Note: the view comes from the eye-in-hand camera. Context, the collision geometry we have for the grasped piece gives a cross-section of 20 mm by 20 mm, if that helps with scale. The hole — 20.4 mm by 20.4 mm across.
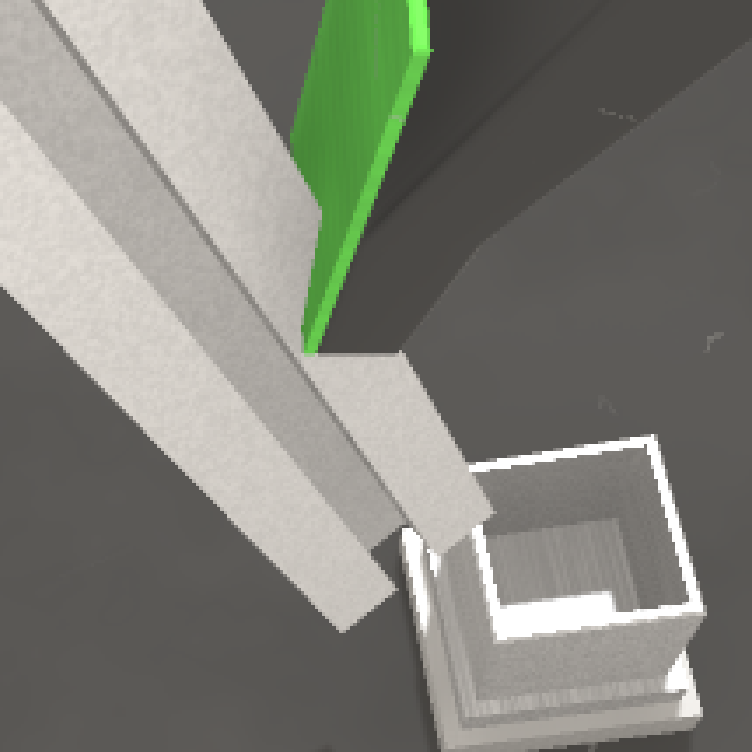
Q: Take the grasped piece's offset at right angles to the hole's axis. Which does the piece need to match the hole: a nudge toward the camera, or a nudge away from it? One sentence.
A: It needs a nudge away from the camera.
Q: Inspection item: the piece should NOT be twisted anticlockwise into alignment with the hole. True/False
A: True
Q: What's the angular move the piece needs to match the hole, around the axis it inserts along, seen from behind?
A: 26 degrees clockwise
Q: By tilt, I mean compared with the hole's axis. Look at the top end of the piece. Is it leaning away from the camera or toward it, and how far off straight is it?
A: Toward the camera, 7 degrees
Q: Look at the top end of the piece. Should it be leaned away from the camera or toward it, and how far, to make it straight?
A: Away from the camera, 7 degrees
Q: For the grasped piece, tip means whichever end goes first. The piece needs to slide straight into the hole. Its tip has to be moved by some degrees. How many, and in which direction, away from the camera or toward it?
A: 7 degrees, toward the camera.
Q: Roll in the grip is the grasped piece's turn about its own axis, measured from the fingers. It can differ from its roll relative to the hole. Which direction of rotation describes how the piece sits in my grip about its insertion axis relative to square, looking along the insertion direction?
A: Counterclockwise
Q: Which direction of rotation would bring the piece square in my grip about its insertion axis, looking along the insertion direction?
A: Clockwise
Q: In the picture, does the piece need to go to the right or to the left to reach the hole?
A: It needs to go to the right.
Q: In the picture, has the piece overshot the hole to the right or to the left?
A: It has overshot to the left.
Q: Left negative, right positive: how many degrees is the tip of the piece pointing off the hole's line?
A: 16°
